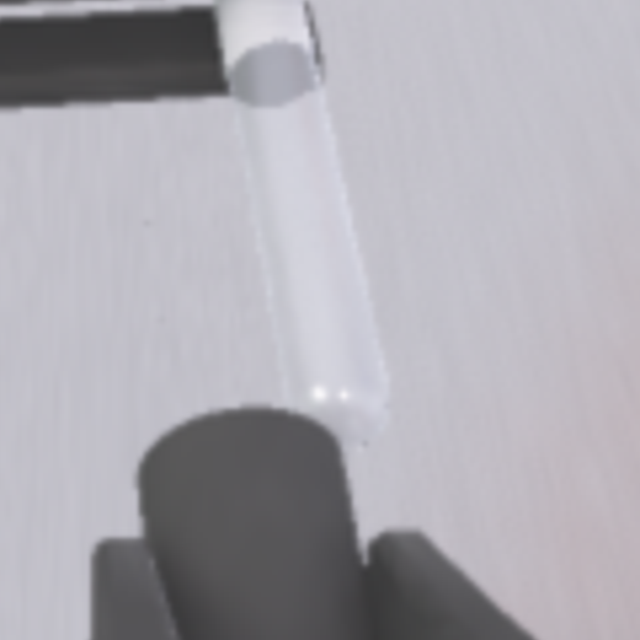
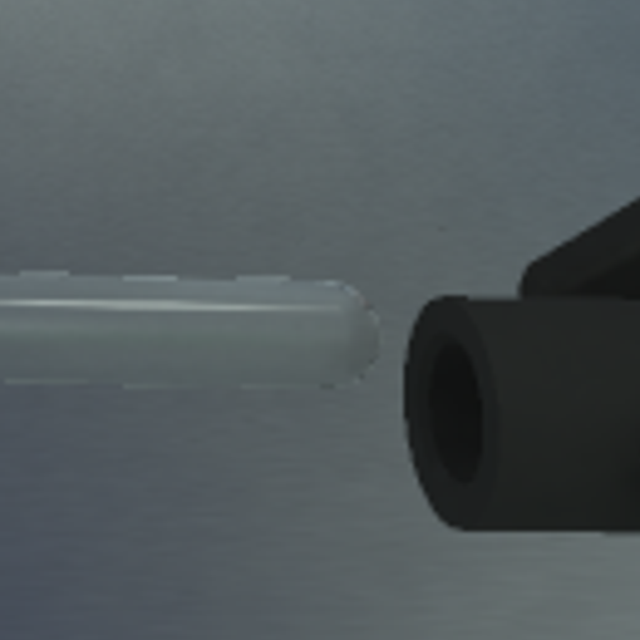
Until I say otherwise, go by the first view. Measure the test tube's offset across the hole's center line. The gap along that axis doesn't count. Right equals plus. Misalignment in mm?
9 mm
